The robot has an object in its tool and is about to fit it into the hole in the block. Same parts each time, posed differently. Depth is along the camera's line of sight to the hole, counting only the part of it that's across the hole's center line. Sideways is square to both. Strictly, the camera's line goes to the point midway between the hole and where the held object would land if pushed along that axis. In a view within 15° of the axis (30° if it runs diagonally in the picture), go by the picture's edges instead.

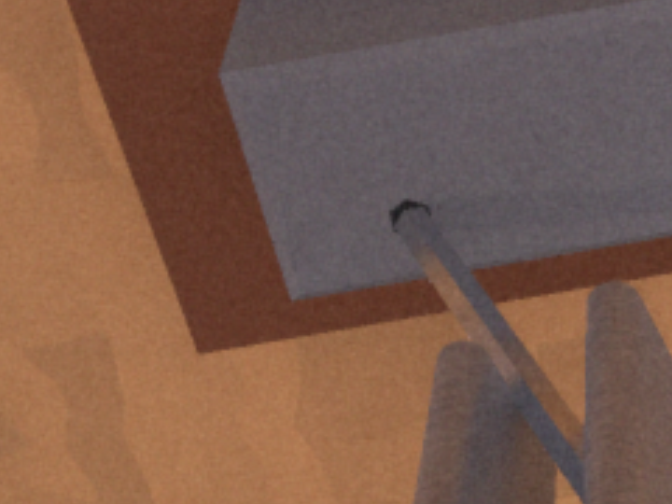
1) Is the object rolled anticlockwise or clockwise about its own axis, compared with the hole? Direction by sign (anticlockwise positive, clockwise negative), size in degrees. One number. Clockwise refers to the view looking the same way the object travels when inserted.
+16

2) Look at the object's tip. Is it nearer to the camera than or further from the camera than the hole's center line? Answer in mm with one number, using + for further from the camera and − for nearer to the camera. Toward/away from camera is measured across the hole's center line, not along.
0.0

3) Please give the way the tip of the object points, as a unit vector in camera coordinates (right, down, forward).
[-0.43, -0.53, 0.73]

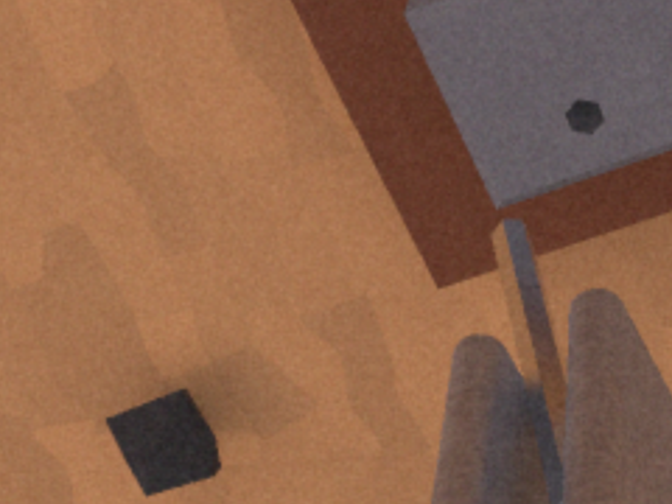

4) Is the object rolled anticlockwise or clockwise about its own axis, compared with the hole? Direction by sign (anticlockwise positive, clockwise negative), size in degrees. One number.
+4

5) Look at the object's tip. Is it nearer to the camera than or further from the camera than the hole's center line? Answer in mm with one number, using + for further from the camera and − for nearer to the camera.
+4.7

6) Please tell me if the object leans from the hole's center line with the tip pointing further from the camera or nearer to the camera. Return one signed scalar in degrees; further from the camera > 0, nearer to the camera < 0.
+5

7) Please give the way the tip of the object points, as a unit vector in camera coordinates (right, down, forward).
[-0.16, -0.48, 0.87]

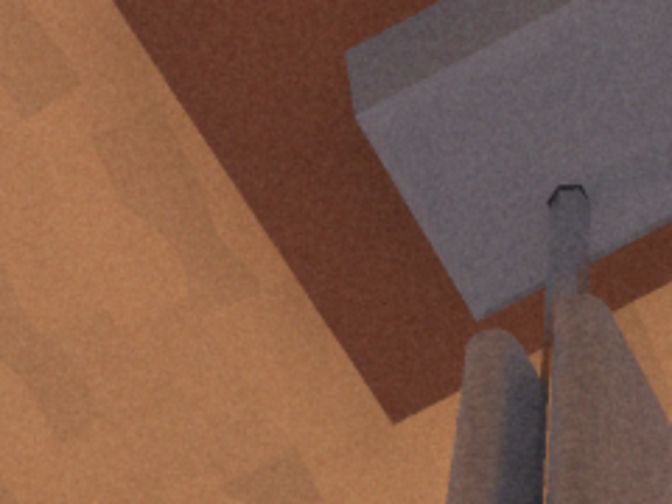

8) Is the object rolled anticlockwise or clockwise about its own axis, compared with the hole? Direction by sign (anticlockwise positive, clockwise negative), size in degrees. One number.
+9

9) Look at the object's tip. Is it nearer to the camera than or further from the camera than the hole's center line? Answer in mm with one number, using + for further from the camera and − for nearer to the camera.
-0.1

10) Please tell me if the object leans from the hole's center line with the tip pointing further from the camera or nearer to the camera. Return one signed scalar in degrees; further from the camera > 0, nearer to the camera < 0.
-2

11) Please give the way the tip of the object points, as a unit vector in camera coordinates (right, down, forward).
[0.00, -0.56, 0.83]

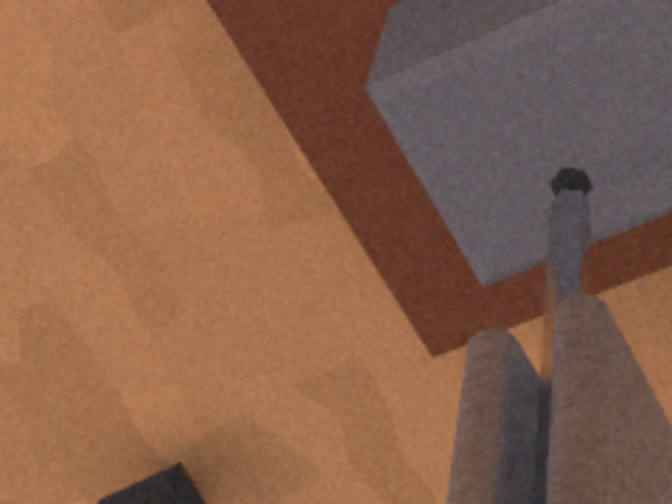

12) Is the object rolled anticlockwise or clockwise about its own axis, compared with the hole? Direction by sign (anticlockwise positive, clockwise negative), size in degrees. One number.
0

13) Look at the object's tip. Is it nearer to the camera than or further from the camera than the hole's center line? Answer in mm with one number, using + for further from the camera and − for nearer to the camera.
0.0

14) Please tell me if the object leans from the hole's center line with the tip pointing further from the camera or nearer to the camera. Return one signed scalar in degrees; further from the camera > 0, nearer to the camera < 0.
0

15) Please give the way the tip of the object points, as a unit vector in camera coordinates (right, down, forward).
[0.00, -0.56, 0.83]

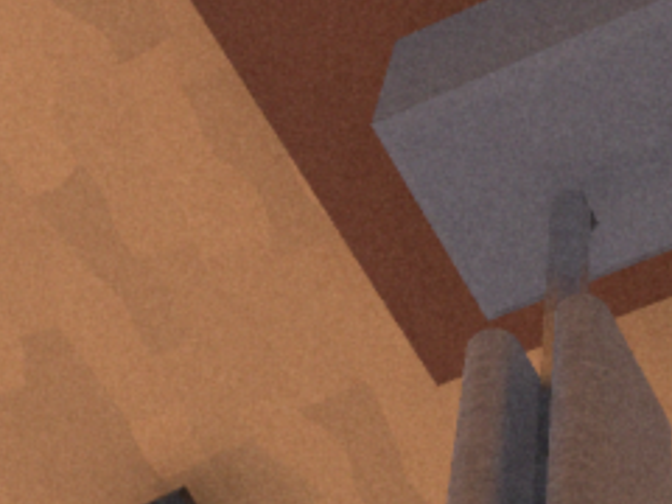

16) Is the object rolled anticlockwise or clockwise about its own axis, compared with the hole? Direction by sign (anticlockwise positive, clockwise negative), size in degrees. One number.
-1

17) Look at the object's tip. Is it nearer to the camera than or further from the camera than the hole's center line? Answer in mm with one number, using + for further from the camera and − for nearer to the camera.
-3.9

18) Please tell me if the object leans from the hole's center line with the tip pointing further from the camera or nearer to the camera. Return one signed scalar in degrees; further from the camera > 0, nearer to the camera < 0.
0

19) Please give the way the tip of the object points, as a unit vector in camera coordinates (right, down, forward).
[0.00, -0.56, 0.83]

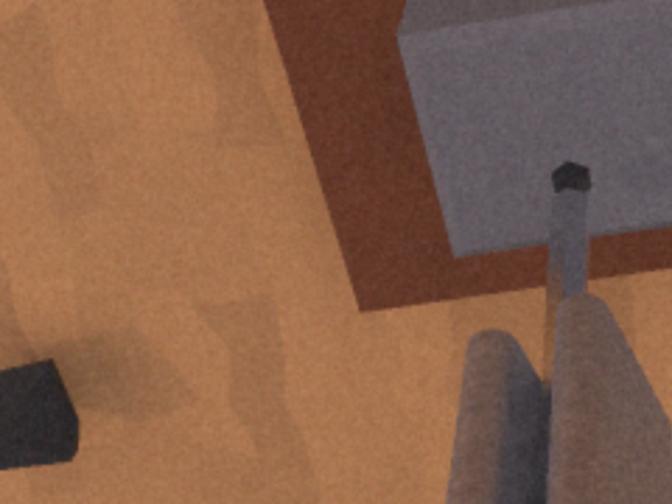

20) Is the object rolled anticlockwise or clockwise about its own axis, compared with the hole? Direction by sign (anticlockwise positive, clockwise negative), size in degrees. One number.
0

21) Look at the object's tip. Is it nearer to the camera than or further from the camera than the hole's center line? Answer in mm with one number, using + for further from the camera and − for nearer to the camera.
0.0

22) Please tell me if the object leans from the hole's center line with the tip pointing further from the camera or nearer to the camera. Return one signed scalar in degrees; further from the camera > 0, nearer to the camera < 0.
0

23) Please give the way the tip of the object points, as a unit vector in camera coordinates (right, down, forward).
[0.00, -0.56, 0.83]

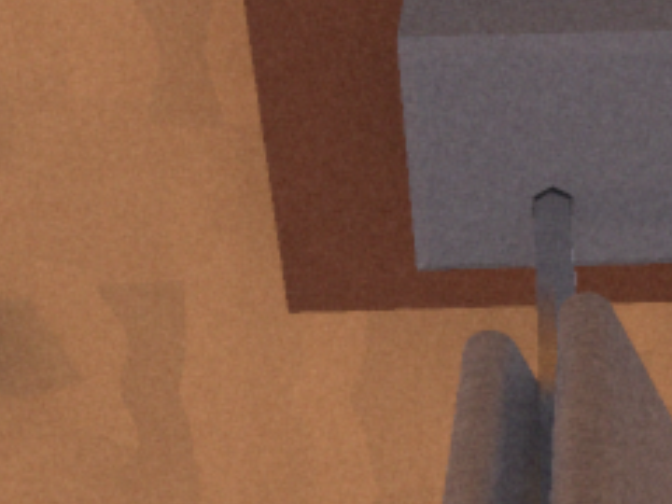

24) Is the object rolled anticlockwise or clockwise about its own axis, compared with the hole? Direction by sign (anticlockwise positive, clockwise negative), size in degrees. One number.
+4

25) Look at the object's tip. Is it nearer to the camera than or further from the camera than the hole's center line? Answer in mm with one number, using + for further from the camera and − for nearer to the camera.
-0.3

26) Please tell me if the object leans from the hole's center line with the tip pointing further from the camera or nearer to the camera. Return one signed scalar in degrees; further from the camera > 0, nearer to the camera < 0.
0

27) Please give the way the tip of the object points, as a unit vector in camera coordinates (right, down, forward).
[-0.05, -0.55, 0.83]

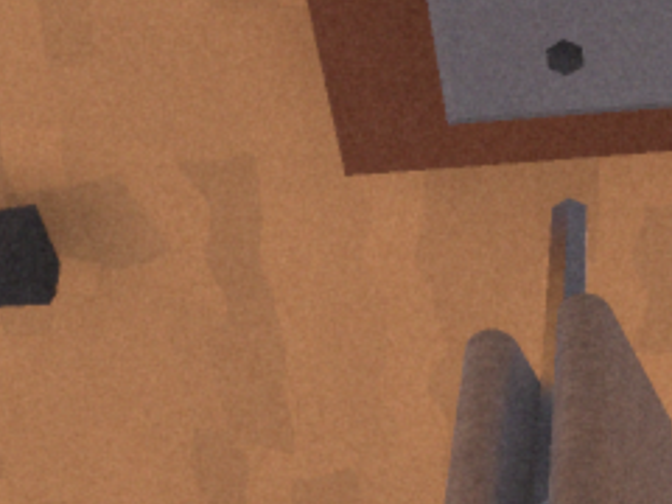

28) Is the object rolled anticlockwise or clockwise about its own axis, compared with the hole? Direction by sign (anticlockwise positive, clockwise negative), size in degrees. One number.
+1

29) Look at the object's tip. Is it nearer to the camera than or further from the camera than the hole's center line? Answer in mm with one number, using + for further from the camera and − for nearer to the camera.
+7.2

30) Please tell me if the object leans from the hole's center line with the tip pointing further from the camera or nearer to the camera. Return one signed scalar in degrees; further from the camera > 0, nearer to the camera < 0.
+6

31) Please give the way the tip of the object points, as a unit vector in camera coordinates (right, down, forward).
[0.00, -0.53, 0.85]
